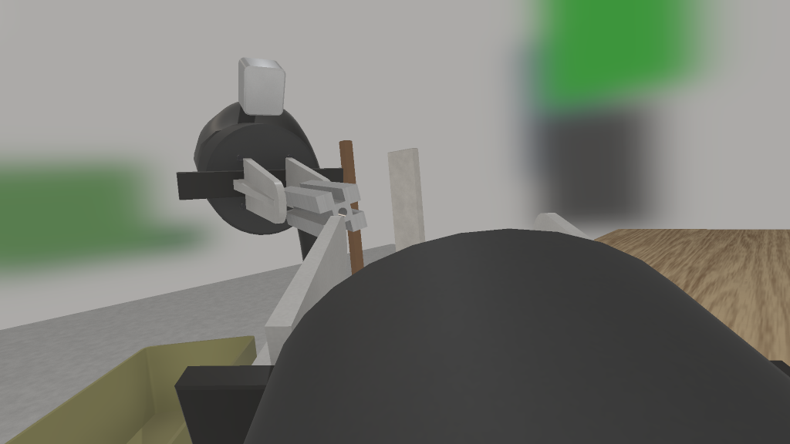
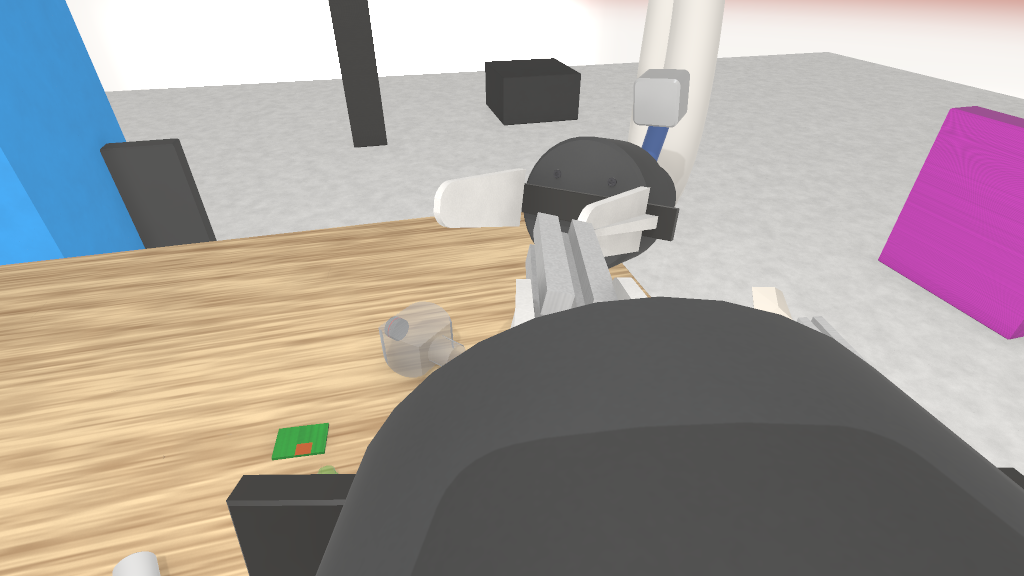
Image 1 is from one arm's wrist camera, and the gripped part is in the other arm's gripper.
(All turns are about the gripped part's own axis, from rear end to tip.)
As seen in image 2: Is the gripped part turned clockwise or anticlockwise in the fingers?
Clockwise
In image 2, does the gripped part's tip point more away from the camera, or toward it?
Away
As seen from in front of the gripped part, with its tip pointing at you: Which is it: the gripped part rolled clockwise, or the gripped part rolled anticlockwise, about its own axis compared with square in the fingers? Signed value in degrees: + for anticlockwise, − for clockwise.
13
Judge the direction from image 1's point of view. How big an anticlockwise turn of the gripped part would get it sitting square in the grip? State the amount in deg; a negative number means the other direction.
-13
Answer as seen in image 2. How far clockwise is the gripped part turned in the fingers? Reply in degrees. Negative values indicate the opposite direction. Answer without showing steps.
13
